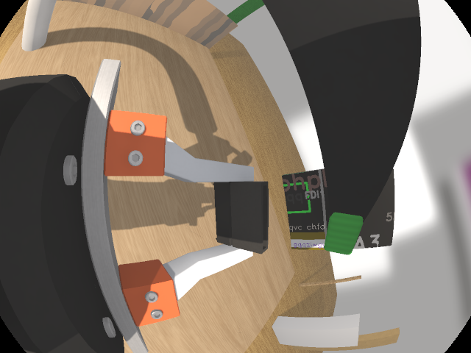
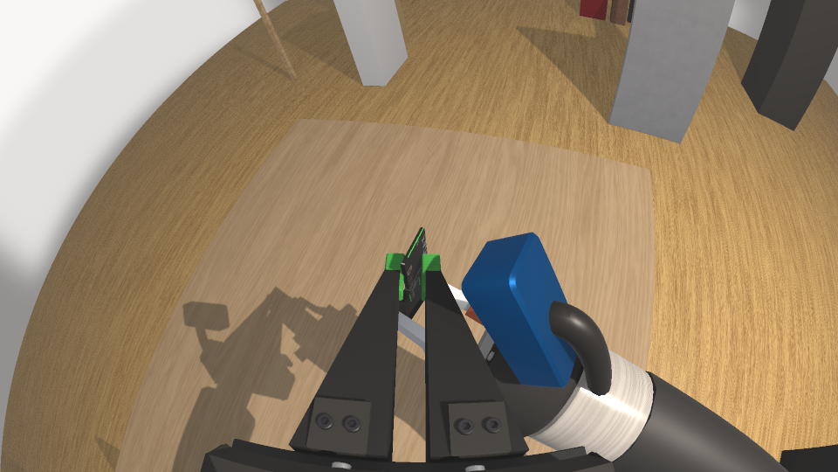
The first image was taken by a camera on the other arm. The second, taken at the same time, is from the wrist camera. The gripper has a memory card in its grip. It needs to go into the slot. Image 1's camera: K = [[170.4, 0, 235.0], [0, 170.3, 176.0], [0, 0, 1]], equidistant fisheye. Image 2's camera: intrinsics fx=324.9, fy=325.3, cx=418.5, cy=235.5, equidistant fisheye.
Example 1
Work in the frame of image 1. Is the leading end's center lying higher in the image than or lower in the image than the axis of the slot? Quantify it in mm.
2.5 mm higher
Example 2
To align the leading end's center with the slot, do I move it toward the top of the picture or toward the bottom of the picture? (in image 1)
Down
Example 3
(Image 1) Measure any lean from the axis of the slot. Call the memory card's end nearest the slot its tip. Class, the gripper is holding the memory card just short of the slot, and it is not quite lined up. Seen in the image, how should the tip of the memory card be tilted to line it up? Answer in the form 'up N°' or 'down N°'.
up 7°
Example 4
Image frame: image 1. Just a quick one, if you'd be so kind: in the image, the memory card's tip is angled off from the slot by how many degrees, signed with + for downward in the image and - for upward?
+7°
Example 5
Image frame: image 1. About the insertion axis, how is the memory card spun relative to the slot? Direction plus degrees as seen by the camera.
CCW 6°
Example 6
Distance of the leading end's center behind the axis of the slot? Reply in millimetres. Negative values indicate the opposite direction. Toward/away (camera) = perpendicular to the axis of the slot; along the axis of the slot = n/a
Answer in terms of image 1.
-8.1
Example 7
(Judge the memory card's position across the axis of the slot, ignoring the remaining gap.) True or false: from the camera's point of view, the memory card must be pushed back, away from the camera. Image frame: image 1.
True
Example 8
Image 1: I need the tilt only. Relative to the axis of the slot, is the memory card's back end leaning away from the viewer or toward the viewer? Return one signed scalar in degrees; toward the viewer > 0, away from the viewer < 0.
2
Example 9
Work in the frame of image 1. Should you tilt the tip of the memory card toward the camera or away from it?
toward
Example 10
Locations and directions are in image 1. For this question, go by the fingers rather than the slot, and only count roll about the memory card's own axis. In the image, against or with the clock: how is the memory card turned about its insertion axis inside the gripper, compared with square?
with the clock
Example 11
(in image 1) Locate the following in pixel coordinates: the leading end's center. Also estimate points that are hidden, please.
[288, 213]
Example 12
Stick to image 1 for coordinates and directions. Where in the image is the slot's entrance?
[265, 218]
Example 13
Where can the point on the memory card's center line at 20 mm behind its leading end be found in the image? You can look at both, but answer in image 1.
[354, 208]
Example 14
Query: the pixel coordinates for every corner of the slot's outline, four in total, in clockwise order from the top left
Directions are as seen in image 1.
[262, 185], [266, 185], [266, 246], [262, 250]
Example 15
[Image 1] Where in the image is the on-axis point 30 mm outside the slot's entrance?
[347, 225]
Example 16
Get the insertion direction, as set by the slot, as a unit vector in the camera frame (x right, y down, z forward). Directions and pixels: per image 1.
[-0.81, 0.01, 0.59]
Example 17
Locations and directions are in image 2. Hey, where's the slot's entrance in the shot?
[412, 286]
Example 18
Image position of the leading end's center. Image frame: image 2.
[418, 283]
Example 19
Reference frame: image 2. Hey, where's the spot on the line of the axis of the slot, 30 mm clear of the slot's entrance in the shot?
[410, 249]
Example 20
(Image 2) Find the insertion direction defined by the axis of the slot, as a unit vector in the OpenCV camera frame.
[0.03, 0.74, 0.67]
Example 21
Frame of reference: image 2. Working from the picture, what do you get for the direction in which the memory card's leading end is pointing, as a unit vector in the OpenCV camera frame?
[0.08, 0.66, 0.74]
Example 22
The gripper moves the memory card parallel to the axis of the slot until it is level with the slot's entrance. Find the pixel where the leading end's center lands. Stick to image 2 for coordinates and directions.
[419, 296]
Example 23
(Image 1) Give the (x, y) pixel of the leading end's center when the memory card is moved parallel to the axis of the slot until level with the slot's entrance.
[255, 210]
